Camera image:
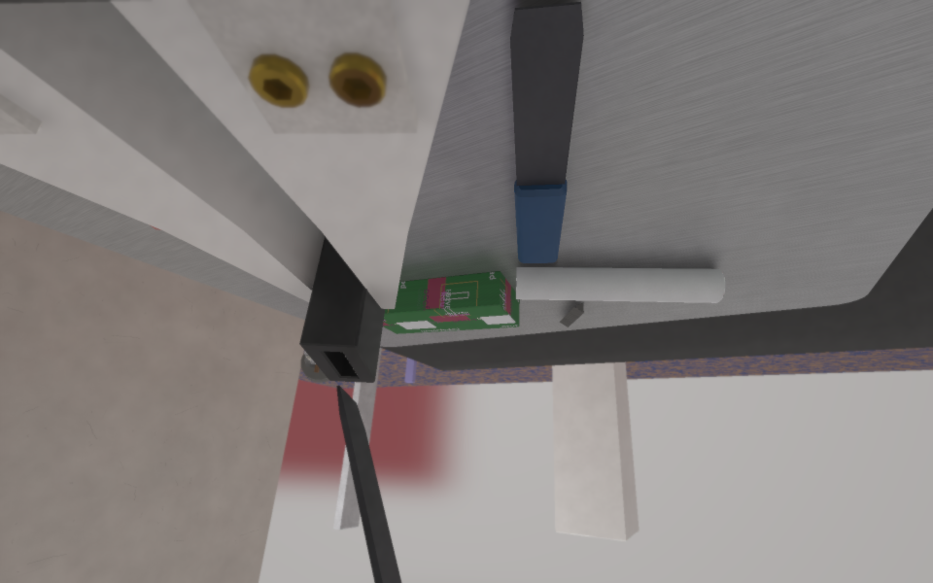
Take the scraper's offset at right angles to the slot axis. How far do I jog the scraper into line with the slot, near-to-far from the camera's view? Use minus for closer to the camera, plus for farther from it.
-2 mm
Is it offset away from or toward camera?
Away
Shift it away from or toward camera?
Toward
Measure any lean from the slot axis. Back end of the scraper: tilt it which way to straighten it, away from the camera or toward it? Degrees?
Away from the camera, 10.9°
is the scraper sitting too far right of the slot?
yes
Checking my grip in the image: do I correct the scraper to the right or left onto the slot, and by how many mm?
Left, 3 mm
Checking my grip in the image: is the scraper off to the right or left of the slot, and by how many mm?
Right, 3 mm
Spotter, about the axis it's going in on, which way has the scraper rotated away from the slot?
Counterclockwise
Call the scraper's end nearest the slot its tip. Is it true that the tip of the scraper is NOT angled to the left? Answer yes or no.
no
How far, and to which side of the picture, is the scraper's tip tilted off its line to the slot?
20.0° to the left
